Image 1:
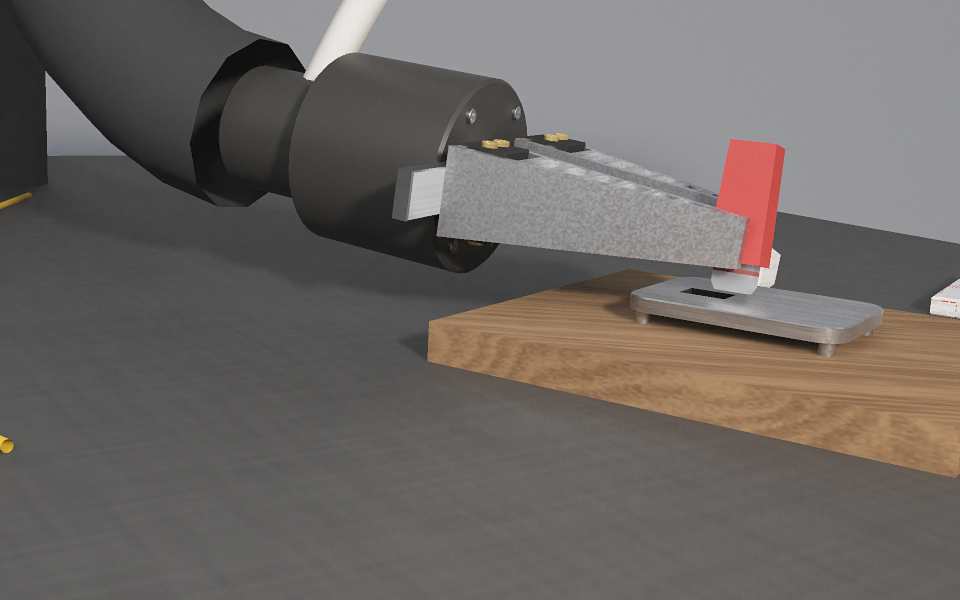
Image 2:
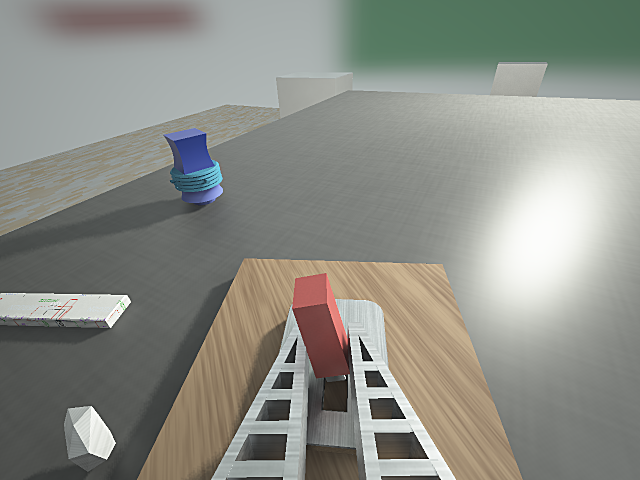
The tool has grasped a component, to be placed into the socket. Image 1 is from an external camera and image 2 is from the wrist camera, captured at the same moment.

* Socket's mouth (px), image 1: (707, 293)
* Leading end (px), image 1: (732, 291)
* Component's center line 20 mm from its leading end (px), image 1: (743, 229)
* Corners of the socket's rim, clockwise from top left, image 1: (680, 292), (692, 288), (734, 294), (723, 298)
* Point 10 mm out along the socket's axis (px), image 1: (710, 262)
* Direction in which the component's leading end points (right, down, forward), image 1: [-0.16, 0.99, 0.05]
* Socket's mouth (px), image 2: (335, 391)
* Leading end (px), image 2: (336, 369)
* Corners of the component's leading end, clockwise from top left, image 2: (329, 359), (342, 357), (344, 380), (329, 382)
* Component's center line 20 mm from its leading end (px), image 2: (326, 339)
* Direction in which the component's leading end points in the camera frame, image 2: [0.22, 0.82, 0.53]
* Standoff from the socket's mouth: 2 mm
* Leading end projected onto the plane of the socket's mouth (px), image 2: (336, 371)
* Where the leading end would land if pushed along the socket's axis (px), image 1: (732, 297)
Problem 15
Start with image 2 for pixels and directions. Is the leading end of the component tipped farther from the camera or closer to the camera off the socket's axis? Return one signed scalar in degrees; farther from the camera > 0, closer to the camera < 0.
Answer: -1
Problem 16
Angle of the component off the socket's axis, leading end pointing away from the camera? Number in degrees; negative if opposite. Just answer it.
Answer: -1
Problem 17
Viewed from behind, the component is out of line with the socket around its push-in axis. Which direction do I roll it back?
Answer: Clockwise
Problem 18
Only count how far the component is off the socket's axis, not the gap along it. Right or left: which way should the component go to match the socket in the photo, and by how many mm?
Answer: Left, 1 mm
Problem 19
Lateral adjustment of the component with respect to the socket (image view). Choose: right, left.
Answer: Left
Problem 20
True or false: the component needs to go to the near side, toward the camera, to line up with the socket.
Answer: True
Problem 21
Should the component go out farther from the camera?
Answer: No
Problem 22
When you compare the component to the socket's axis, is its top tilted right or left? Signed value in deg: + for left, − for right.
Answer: 10
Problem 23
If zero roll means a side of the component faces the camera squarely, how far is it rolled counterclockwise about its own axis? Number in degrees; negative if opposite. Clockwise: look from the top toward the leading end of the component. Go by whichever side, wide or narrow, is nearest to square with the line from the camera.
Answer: -15
